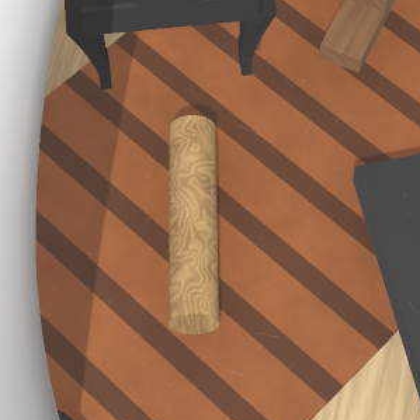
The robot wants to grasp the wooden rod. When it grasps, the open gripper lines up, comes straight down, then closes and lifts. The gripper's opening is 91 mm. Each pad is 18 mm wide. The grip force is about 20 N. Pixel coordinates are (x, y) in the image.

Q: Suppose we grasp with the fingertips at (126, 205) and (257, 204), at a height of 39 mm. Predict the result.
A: The fingers miss it, and close on air.
